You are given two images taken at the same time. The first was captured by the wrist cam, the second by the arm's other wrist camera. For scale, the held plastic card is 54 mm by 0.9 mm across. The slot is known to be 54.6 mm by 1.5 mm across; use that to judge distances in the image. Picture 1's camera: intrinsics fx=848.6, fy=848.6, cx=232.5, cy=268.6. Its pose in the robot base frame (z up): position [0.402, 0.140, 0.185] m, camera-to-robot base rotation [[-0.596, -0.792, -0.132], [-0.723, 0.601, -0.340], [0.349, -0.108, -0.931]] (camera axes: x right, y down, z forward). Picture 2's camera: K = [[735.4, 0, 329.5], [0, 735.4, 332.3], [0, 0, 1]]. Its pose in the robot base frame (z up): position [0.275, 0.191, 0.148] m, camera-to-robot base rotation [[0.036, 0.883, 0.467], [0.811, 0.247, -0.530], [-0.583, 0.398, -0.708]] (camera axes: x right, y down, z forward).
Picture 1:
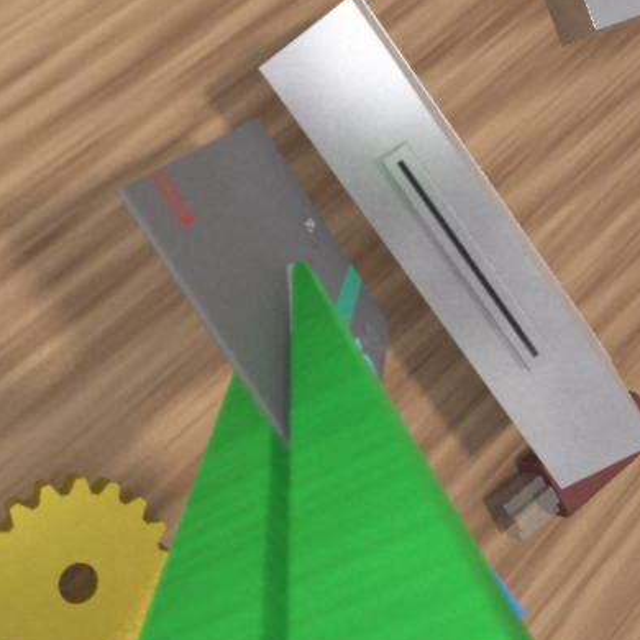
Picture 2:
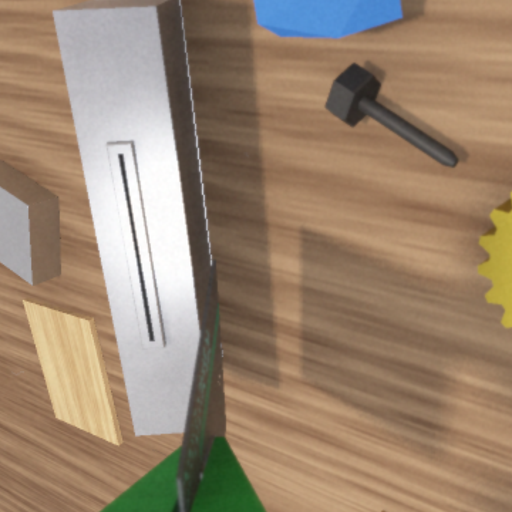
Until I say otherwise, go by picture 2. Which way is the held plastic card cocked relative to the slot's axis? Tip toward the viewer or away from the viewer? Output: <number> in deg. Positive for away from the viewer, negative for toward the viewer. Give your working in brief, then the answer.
Tip at (219, 346)
30 mm back along its center line: (212, 409)
If it were straight, that would be at (211, 405)
The difference has a component of 4.0 px away from the viewer
At about 3.43 px/mm, that's 4.0 / 3.43 = 1.2 mm
Its rear end leans asin(1.2 / 30) = 2° that way, so its tip points toward the viewer
So: -2
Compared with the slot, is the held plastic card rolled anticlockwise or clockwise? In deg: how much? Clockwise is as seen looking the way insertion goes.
Clockwise, 3 deg
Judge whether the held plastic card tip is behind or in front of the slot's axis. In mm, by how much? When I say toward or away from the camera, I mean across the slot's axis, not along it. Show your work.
Picture 2: tip at (219, 346), slot at (137, 253)
Picture 1: tip at (323, 223), slot at (469, 260)
Let g be the gap along the axis, d the offset away from picture 2's camera, and s the offset to the right in picture 2
s ≈ 28.2 mm
In picture 2 it looks 14.6 mm out along the axis: 0.4 g + 0.9 d - 0.15 s = 14.6
In picture 1 it looks -14.8 mm out along the axis: 0.3 g - 0.95 d - 0.01 s = -14.8
Solving: g = 7.4 mm, d = 17.6 mm
So: Behind, 17.6 mm
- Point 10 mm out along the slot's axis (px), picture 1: (472, 274)
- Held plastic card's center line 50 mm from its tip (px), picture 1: (287, 290)
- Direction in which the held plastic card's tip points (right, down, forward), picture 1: [0.22, -0.27, 0.94]
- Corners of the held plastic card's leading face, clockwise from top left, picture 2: (212, 264), (216, 264), (226, 420), (223, 420)
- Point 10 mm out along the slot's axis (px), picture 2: (131, 267)
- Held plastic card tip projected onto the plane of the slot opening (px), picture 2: (221, 334)
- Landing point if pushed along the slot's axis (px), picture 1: (326, 215)
